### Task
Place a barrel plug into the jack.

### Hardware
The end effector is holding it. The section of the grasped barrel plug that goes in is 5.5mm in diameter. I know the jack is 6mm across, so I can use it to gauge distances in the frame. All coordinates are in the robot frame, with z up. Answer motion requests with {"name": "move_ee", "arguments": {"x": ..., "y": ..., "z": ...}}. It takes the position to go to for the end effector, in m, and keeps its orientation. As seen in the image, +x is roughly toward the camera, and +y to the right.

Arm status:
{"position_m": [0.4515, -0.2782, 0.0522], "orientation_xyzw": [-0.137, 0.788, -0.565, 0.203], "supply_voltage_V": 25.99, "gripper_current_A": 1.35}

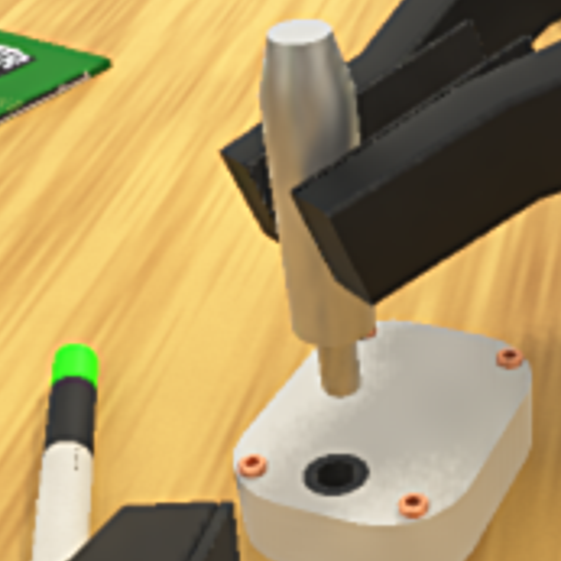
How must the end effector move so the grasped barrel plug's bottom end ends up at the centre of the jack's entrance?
{"name": "move_ee", "arguments": {"x": 0.4541, "y": -0.2804, "z": 0.0394}}
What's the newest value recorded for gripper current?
1.35 A
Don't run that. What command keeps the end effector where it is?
{"name": "move_ee", "arguments": {"x": 0.4515, "y": -0.2782, "z": 0.0522}}
